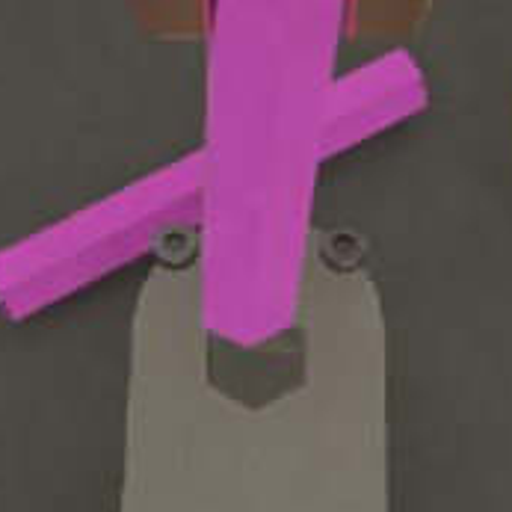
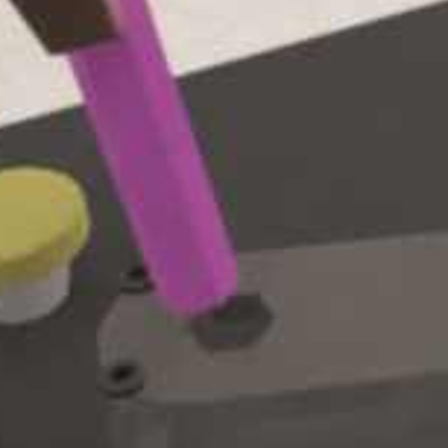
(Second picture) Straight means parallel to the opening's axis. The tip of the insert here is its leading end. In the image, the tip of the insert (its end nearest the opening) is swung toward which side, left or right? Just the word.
right
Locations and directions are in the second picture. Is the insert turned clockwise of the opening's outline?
No.
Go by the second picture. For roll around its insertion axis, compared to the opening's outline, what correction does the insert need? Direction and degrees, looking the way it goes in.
Clockwise 6°
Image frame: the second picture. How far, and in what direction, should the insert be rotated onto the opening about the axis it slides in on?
6 degrees clockwise
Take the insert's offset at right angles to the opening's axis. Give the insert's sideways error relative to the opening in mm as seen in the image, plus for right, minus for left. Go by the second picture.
-3.8 mm
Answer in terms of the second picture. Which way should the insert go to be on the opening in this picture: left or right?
right
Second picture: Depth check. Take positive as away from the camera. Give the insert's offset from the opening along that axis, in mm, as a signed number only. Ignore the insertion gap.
-0.6
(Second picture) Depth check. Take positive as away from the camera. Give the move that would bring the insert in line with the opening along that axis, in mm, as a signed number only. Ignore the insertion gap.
+0.6
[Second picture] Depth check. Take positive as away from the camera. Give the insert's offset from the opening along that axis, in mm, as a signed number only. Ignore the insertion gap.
-0.6
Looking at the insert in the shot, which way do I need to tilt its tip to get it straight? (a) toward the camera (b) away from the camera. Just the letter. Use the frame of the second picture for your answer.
b
